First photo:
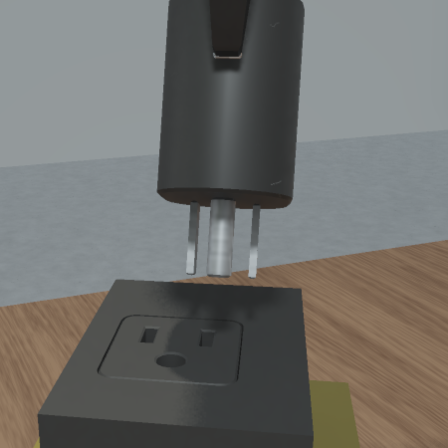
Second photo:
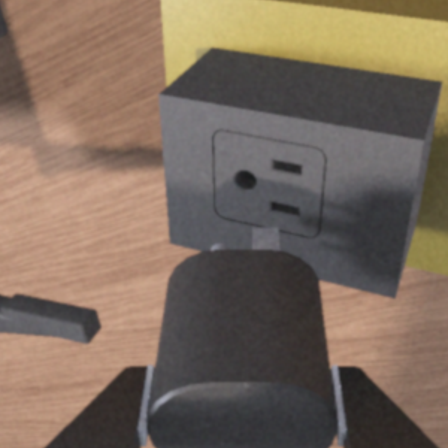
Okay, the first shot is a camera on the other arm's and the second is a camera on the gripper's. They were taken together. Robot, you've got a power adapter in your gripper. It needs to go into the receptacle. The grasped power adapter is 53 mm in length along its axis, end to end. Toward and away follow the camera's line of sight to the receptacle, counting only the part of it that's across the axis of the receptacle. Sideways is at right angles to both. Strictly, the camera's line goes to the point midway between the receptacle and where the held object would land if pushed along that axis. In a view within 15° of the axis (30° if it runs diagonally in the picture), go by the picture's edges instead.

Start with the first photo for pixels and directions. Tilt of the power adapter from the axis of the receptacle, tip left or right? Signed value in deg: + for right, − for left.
-3
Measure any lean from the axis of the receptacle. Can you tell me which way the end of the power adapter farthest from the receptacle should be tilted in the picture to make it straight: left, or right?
Left
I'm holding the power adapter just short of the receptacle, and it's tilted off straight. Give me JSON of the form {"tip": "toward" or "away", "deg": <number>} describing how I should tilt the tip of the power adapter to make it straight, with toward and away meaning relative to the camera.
{"tip": "away", "deg": 20}
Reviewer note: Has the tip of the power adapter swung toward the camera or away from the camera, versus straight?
The tip has swung 20° toward the camera.
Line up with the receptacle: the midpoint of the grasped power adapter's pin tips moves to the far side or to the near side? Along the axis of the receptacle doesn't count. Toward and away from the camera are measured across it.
far side
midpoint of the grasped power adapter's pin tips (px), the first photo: (220, 277)
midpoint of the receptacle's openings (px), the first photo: (174, 346)
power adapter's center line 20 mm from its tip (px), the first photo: (226, 177)
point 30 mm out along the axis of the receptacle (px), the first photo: (174, 209)
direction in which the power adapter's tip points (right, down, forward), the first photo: [-0.06, 1.00, 0.01]
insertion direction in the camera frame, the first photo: [0.01, 0.94, 0.35]
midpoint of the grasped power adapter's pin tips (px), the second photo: (244, 249)
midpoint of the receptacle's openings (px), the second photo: (266, 185)
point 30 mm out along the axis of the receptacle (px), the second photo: (222, 253)
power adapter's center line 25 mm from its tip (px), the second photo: (243, 323)
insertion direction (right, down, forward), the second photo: [0.35, -0.53, 0.78]
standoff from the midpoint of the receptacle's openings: 16 mm
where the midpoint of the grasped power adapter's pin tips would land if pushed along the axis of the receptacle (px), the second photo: (265, 214)
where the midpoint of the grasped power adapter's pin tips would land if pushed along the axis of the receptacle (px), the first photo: (218, 349)
